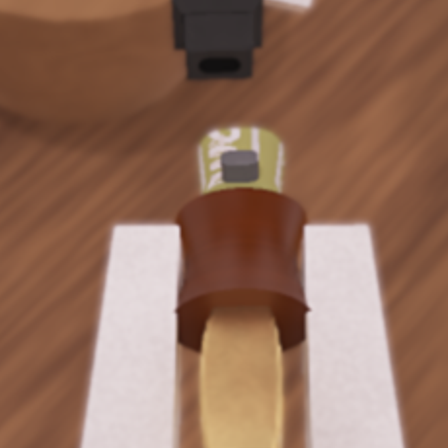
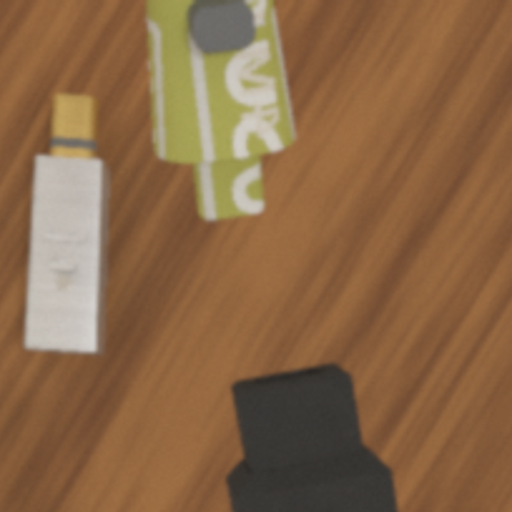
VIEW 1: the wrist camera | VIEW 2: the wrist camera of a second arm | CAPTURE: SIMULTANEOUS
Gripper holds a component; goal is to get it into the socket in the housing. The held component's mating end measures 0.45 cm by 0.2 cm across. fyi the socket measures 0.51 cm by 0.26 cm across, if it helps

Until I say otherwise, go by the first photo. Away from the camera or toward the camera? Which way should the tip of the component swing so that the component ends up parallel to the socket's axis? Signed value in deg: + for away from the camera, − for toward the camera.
-18
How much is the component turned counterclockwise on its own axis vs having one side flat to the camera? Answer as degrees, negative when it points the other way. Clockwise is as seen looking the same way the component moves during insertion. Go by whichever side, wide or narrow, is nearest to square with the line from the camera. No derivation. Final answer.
2
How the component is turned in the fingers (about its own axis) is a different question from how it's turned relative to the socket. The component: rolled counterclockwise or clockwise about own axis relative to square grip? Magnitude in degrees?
counterclockwise, 2°
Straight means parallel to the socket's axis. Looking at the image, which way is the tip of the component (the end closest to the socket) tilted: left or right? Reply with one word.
right
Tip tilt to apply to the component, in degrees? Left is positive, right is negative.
+2°
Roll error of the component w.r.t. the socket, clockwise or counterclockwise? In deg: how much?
counterclockwise, 2°
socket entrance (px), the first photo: (219, 65)
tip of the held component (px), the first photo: (241, 135)
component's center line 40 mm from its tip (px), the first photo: (241, 370)
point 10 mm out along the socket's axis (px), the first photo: (222, 128)
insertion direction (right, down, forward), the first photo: [-0.04, -0.80, 0.59]
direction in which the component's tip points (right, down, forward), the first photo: [-0.01, -0.59, 0.81]
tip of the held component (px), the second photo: (232, 212)
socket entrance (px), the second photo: (289, 375)
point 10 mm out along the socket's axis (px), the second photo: (264, 232)
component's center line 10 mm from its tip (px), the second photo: (216, 62)
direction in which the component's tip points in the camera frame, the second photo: [0.07, 0.83, 0.55]
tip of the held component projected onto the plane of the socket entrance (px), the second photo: (262, 382)
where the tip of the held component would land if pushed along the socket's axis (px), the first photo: (236, 61)
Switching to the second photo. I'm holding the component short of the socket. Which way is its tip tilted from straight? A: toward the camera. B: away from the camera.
B
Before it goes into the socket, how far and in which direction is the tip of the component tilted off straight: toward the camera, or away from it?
17° away from the camera
